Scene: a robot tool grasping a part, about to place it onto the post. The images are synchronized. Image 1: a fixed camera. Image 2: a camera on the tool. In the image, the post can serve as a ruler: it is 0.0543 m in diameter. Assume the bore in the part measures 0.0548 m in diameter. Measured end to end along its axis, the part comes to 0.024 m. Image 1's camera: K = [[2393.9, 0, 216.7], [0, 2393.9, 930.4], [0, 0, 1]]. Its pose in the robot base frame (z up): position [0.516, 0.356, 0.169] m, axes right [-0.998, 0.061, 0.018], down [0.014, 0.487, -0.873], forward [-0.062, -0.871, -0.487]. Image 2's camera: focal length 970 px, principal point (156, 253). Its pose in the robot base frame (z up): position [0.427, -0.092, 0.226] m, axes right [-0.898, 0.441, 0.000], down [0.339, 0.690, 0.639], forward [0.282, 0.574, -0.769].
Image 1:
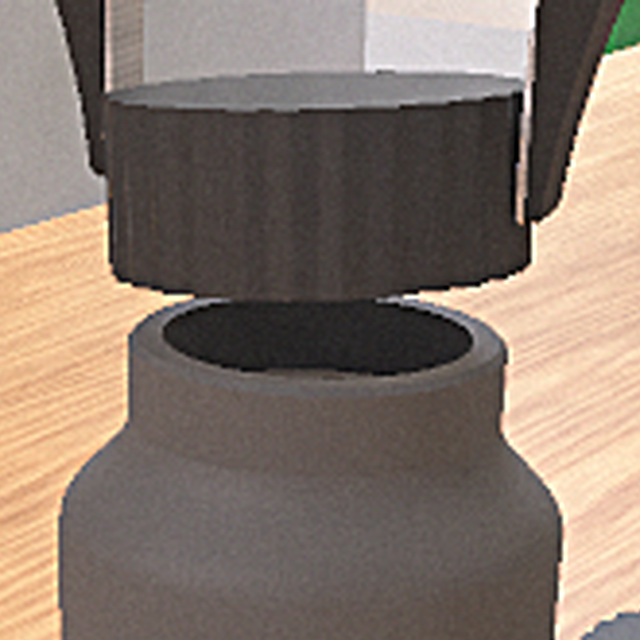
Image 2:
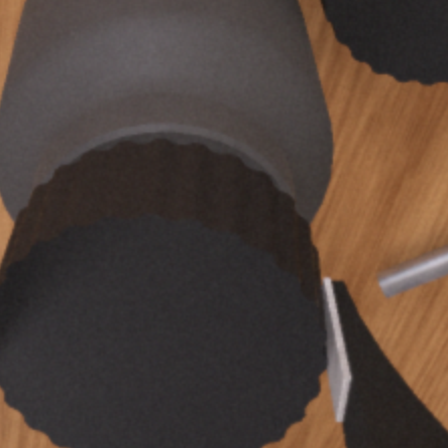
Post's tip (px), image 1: (317, 334)
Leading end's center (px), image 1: (319, 266)
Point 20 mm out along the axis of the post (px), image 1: (323, 191)
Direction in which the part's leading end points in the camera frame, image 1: [0.03, 0.91, 0.41]
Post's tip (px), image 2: (163, 242)
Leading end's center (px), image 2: (162, 274)
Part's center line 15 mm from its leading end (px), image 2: (156, 325)
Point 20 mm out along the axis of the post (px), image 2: (163, 311)
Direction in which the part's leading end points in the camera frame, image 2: [0.08, -0.59, 0.81]
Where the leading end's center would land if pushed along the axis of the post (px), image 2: (162, 242)
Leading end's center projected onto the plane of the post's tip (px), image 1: (317, 334)
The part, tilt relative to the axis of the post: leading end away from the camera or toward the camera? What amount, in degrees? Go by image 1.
5° toward
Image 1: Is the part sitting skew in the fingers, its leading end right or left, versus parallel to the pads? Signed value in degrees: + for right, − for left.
4
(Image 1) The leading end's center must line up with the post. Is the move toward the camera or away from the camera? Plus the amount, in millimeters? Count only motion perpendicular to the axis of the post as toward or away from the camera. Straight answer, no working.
0 mm
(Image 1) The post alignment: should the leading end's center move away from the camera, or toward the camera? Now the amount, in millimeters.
0 mm
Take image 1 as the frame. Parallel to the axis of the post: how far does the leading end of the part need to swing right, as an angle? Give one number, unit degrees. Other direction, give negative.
-3
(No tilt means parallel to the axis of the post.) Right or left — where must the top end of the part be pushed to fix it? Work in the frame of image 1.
It must be pushed to the right.
